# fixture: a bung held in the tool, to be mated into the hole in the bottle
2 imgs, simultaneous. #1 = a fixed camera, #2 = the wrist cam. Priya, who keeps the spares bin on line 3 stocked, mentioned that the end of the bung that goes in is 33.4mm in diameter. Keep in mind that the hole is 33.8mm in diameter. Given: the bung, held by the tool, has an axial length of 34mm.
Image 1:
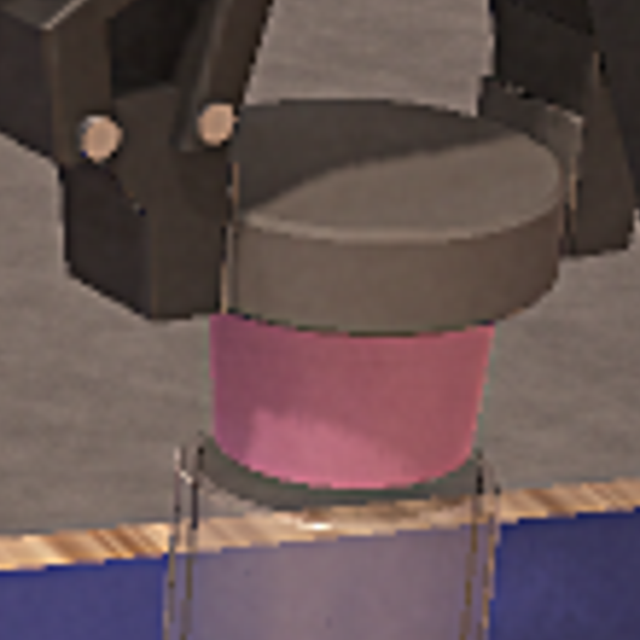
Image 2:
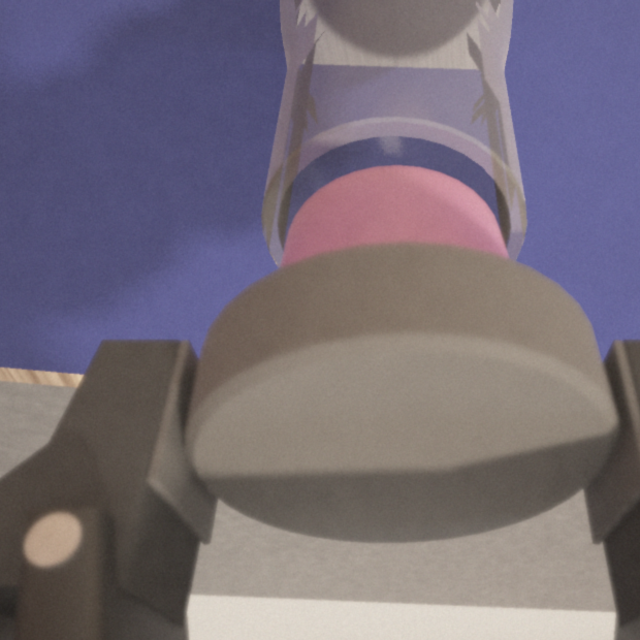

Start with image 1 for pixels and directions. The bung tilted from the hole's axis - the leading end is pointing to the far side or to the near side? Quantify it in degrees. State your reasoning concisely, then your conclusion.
If it were straight, the bung would be seen about 70° from end-on
It's seen about 67° from end-on
Its rear end leans 70 - 67 = 3° to the near side, so its leading end points to the far side
Final answer: Far side, 3 deg
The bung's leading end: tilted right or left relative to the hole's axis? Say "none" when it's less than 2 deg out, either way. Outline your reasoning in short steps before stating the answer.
Leading end at (342, 437)
30 mm back along its center line: (360, 195)
If it were straight, that would be at (364, 192)
The difference has a component of 3.8 px left
At about 8.74 px/mm, that's 3.8 / 8.74 = 0.4 mm
Its rear end leans asin(0.4 / 30) = 1° that way, so its leading end points right
Final answer: none
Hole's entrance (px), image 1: (338, 468)
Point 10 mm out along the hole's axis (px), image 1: (346, 388)
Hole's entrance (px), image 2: (394, 239)
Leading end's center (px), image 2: (394, 258)
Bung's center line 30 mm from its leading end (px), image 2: (402, 442)
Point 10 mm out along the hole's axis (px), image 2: (393, 290)
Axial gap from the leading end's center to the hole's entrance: 3.9 mm
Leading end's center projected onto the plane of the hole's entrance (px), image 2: (394, 238)
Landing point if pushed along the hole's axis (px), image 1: (339, 468)
